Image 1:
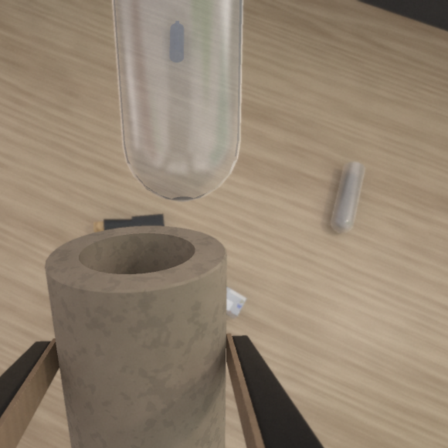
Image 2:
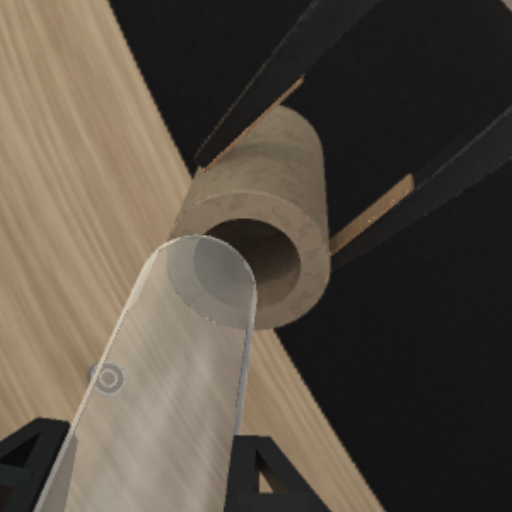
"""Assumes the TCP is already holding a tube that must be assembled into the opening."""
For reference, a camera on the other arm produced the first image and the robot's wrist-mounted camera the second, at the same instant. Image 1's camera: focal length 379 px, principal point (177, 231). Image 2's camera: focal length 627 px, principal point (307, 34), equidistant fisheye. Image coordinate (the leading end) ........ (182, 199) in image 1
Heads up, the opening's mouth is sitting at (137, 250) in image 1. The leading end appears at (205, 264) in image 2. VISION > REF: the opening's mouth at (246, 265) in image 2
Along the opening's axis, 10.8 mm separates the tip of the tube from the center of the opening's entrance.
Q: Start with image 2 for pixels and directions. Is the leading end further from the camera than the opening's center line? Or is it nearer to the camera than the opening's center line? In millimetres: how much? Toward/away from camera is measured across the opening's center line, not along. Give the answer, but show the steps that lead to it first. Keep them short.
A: Image 2: leading end at (205, 264), opening at (246, 265)
Image 1: leading end at (182, 199), opening at (137, 250)
Let g be the gap along the axis, d the offset away from image 2's camera, and s the offset to the right in image 2
s ≈ -8.8 mm
In image 2 it looks 1.3 mm out along the axis: 0.52 g + 0.85 d + 0.05 s = 1.3
In image 1 it looks 10.0 mm out along the axis: 0.94 g + 0.31 d - 0.14 s = 10.0
Solving: g = 10.8 mm, d = -4.6 mm
Answer: nearer, 4.6 mm
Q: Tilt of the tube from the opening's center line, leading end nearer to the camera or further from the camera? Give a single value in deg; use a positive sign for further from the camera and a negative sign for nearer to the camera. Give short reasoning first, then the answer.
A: If it were straight, the tube would be seen about 32° from end-on
It's seen about 32° from end-on
Its back end leans 32 - 32 = 0°
Answer: 0
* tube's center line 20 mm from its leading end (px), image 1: (179, 95)
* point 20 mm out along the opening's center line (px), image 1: (131, 155)
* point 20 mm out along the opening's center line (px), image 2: (238, 315)
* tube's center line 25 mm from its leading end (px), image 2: (185, 335)
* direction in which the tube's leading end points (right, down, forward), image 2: [0.00, -0.16, 0.99]
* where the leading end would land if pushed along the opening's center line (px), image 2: (212, 240)
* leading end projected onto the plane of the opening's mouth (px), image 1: (184, 248)
